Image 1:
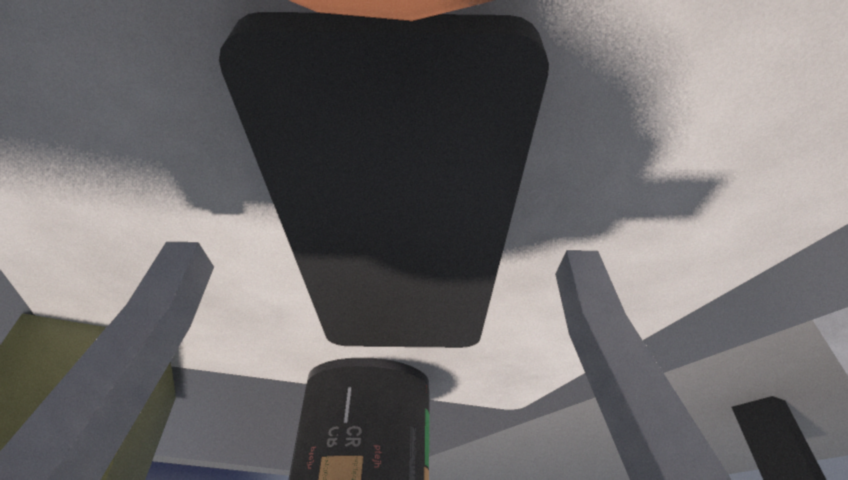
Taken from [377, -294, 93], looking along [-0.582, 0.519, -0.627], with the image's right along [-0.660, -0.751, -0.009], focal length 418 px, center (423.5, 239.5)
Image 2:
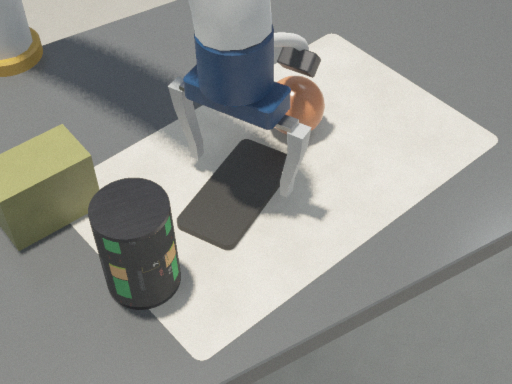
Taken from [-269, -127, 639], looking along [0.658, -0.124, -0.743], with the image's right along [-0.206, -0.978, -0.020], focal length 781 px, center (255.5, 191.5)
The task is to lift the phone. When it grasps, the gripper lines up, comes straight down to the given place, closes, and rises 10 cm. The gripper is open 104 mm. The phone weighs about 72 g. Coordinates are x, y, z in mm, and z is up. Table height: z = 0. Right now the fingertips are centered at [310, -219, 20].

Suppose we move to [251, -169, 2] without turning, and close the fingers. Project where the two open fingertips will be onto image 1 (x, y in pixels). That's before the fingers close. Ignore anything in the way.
[290, 324] and [513, 328]

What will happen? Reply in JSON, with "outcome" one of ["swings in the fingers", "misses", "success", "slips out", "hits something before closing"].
{"outcome": "success"}
